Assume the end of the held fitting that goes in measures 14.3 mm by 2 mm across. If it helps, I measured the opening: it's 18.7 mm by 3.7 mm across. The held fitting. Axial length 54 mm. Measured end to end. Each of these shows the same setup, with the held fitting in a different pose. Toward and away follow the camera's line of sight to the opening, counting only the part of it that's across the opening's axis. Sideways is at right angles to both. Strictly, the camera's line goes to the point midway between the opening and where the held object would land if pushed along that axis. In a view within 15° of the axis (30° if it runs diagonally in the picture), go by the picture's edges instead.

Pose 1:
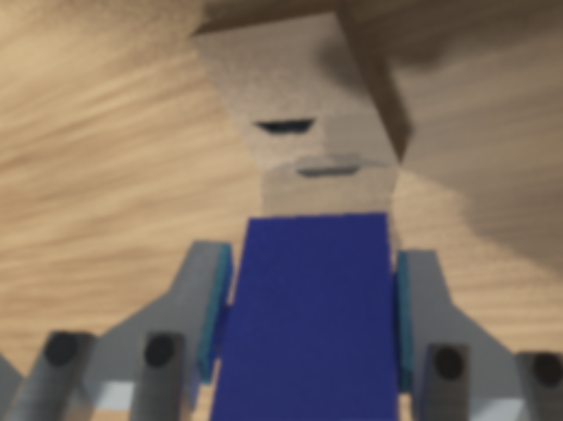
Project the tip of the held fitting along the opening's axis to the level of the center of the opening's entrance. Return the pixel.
(347, 123)
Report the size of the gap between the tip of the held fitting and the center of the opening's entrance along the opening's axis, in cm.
1.15 cm

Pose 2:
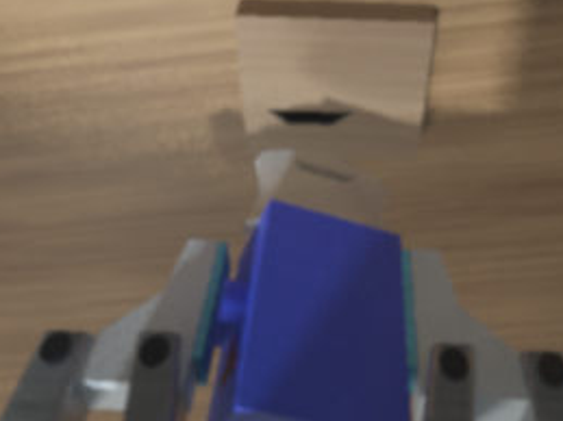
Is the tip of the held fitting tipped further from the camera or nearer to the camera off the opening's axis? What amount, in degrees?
further, 1°
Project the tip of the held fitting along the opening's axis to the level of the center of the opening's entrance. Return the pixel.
(327, 118)
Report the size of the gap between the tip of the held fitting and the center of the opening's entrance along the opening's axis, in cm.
1.16 cm

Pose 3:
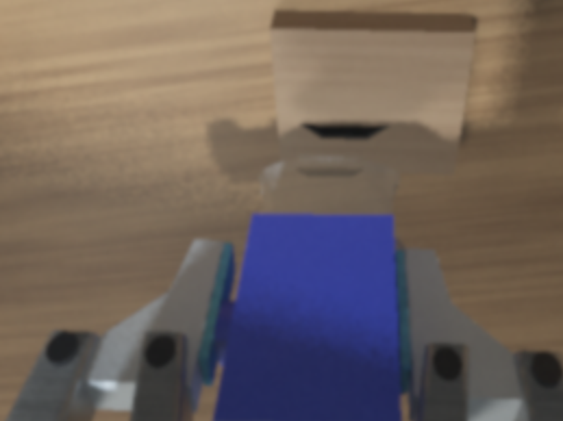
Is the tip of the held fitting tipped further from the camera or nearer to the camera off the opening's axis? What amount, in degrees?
0°
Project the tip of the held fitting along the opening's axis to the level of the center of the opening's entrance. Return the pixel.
(332, 131)
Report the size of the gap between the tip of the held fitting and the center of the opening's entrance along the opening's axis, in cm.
0.77 cm

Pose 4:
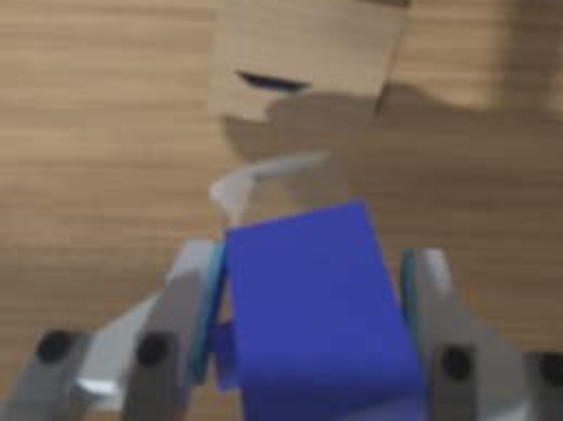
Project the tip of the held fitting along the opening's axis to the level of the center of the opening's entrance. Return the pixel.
(289, 88)
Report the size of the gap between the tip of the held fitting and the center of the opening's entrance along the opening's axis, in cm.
2.24 cm

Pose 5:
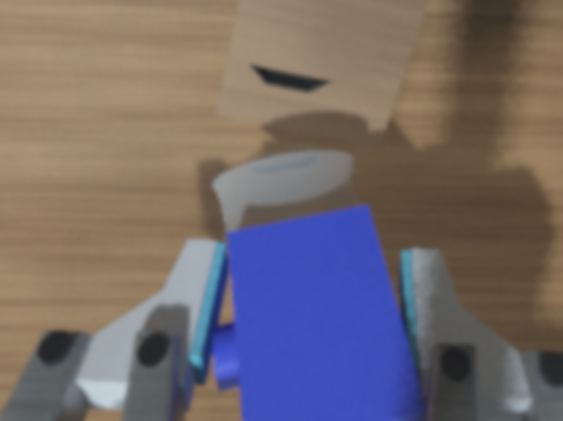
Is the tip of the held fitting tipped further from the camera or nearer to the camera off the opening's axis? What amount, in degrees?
nearer, 16°
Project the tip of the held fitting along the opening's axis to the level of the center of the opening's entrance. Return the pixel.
(287, 102)
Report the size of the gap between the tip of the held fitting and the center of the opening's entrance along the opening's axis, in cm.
1.85 cm

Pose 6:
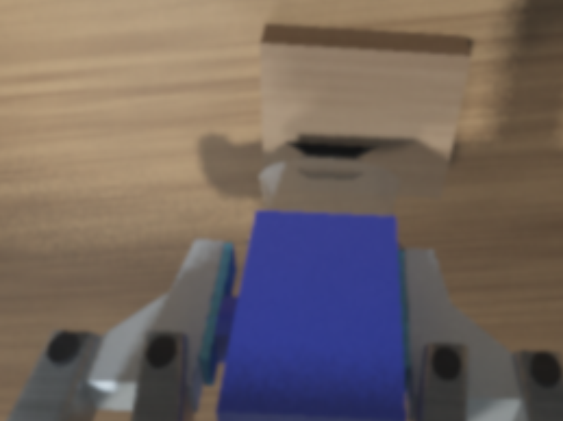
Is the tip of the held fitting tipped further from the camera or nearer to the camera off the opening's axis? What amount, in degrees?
further, 1°
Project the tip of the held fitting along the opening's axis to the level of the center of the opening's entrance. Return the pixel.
(331, 151)
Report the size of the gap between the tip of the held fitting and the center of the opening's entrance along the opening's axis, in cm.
0.26 cm

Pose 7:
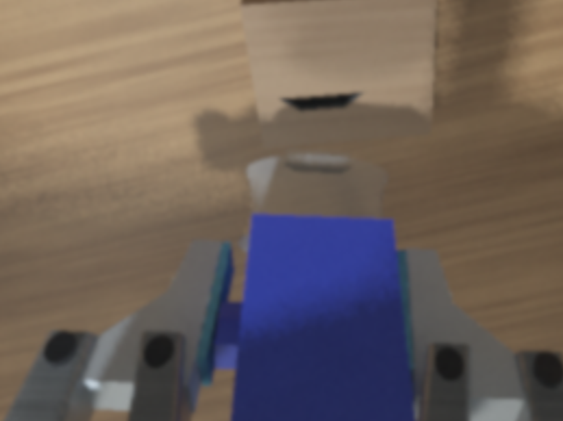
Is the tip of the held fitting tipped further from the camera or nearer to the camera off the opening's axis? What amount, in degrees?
nearer, 4°
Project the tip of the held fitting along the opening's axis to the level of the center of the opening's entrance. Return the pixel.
(316, 106)
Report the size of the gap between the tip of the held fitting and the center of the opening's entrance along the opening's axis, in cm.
1.44 cm

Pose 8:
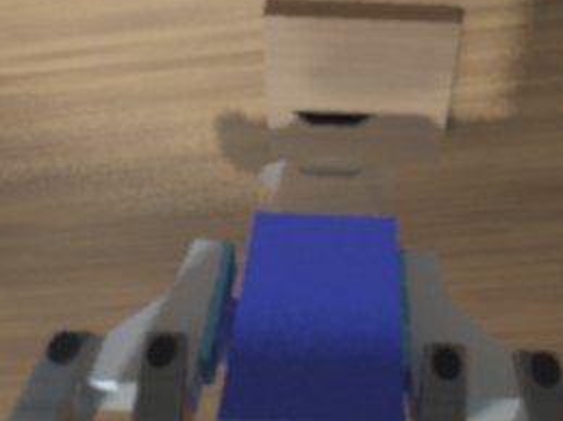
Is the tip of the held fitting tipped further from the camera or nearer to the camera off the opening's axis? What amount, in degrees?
0°
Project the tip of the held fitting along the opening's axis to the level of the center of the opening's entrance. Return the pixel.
(333, 119)
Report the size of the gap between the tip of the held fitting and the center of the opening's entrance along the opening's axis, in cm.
1.17 cm
